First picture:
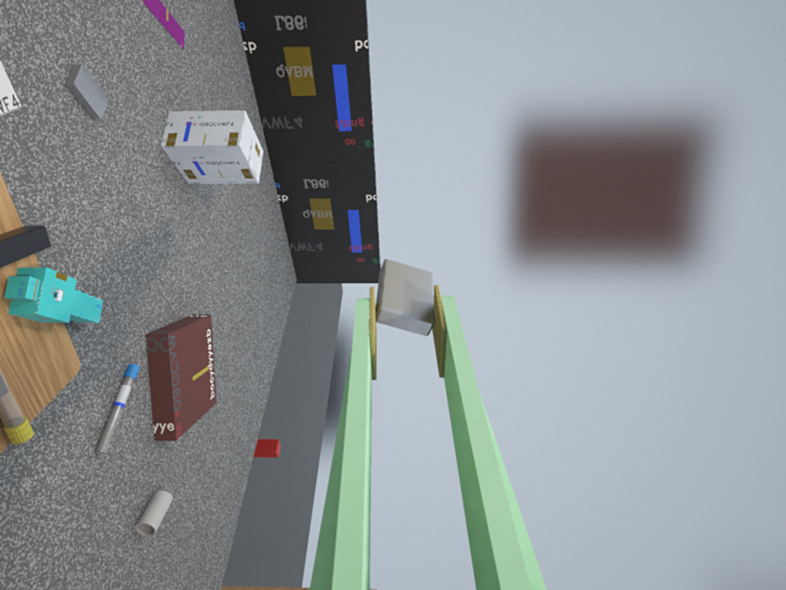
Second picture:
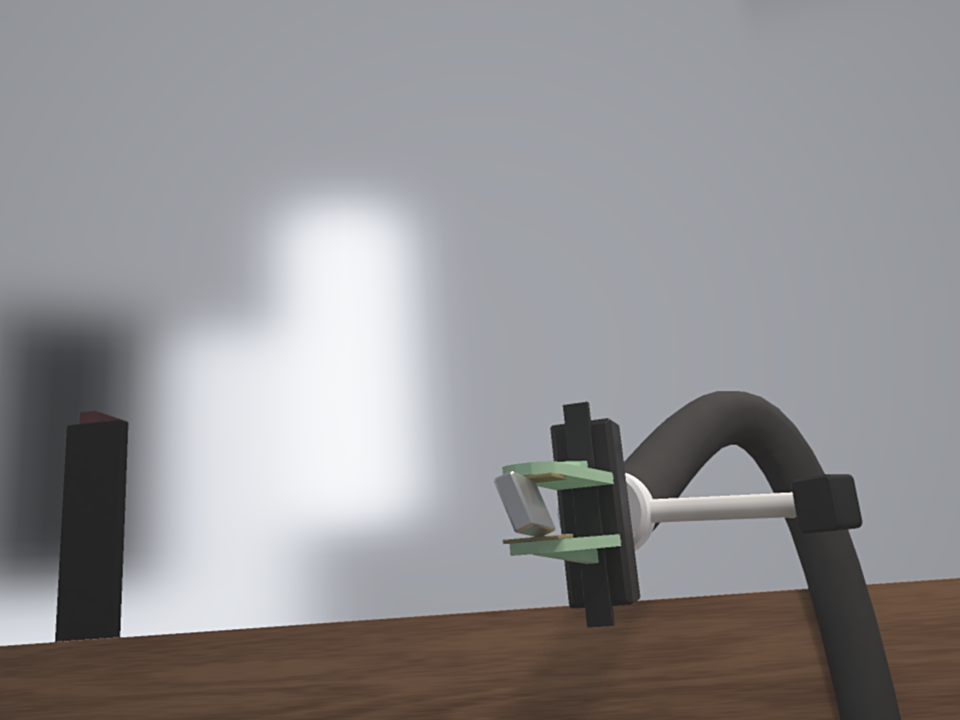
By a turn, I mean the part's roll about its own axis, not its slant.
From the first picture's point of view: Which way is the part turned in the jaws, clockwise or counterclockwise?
Clockwise
